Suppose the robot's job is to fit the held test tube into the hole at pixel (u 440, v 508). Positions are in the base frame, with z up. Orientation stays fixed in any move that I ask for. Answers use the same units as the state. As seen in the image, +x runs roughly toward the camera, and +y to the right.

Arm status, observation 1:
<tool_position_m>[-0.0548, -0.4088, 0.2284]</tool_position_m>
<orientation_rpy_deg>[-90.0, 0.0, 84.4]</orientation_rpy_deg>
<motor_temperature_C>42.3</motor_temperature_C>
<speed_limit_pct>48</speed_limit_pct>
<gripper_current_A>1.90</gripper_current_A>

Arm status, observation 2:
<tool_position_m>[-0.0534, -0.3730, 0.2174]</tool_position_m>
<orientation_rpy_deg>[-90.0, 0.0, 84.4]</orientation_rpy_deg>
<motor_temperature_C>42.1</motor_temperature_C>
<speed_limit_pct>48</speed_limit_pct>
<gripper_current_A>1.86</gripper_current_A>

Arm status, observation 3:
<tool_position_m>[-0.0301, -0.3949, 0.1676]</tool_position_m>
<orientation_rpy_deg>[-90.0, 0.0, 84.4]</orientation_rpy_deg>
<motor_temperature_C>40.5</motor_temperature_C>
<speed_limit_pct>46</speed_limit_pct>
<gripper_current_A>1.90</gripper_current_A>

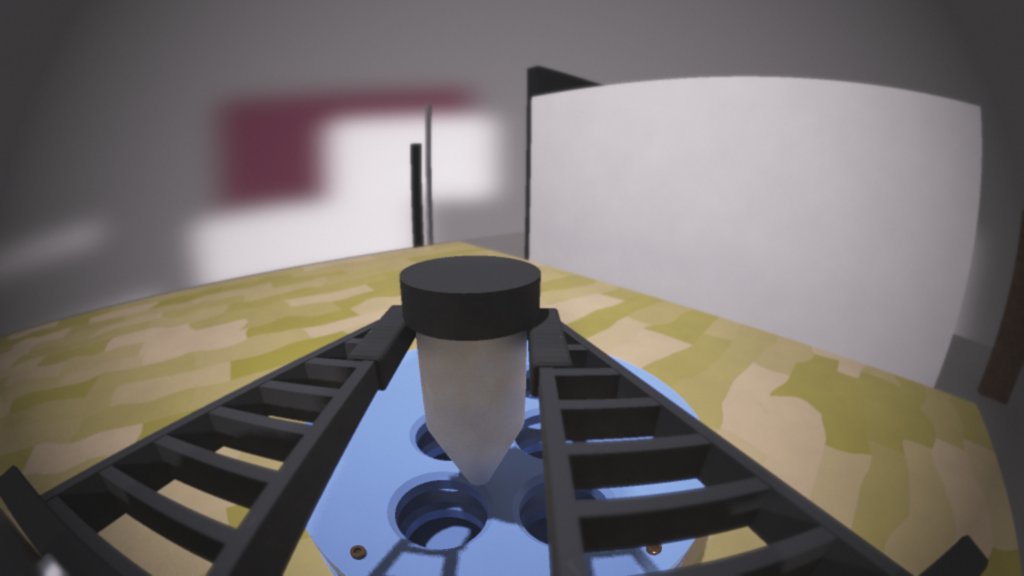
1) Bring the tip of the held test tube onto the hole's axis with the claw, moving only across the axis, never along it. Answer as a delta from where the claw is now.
[0.0091, -0.0115, 0.0000]
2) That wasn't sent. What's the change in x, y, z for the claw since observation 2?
[0.0233, -0.0219, -0.0498]
